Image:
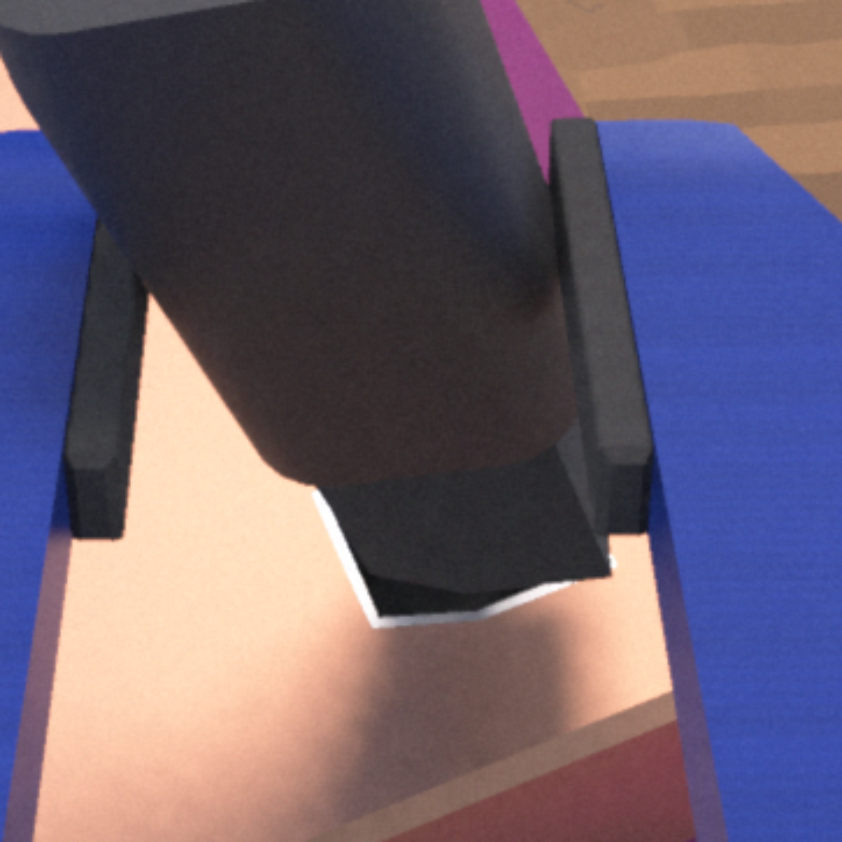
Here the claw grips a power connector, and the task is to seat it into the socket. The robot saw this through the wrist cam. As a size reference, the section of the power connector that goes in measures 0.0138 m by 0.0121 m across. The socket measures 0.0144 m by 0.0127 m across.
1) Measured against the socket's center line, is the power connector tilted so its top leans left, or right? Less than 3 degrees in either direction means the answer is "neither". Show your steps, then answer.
Tip at [485, 492]
30 mm back along its center line: [356, 237]
If it were straight, that would be at [502, 198]
The difference has a component of 143.0 px left
At about 20.93 px/mm, that's 143.0 / 20.93 = 6.8 mm
Its top leans asin(6.8 / 30) = 13° that way, so its tip points right
Final answer: left

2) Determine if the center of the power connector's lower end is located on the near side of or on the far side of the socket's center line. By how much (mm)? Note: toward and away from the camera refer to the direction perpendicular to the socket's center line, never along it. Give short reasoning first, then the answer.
Tip at [485, 492], socket at [456, 516]
Gap along the axis ≈ 11.9 mm
Pushed straight in, it lands at [480, 583]
Its miss has a component of 65.5 px to the near side
Scale that way ≈ 14.74 px/mm
Offset = 65.5 / 14.74 = 4.4 mm
Final answer: 4.4 mm to the near side

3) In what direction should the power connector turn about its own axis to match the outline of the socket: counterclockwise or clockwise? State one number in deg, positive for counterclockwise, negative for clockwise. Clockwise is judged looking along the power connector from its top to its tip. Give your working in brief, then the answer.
Across its tip, its midline runs from [369, 506] to [604, 478]
Matched to the socket, that would run from [379, 547] to [592, 438]
So it's rolled about 22° clockwise
Final answer: 22

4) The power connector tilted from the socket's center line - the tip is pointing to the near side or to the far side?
far side
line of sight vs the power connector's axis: 26 degrees
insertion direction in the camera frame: [0.04, 0.63, 0.77]
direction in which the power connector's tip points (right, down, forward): [0.27, 0.57, 0.77]
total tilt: 14 degrees
